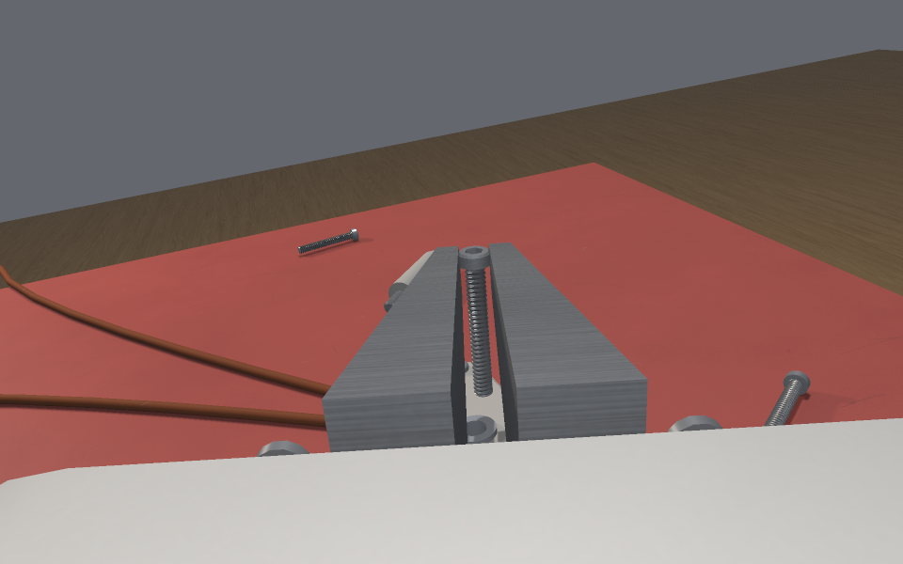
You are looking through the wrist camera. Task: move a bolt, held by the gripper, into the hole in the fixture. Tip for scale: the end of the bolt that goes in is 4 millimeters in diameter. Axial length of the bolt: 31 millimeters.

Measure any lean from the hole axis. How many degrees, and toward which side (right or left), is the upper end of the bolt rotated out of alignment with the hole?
4° to the right

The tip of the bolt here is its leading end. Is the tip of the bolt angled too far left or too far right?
Too far left

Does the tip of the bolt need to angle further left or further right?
Further right

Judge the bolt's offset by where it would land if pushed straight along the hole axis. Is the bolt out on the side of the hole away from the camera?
Yes

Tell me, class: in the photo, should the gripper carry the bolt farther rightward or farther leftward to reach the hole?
It should carry it farther leftward.

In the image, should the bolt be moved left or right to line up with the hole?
Left

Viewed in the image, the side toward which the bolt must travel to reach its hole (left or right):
Left
